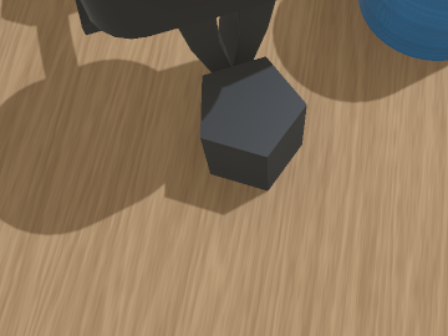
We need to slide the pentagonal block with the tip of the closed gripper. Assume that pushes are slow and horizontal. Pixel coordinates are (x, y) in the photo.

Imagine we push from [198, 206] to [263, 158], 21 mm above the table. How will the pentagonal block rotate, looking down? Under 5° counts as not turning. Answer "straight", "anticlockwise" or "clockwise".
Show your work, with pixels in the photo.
In the photo, it goes mostly right.
The center of mass is at [250, 126].
The push's line passes below the center of mass.
Pushing right, below the center of mass, turns it counterclockwise.
Answer: anticlockwise
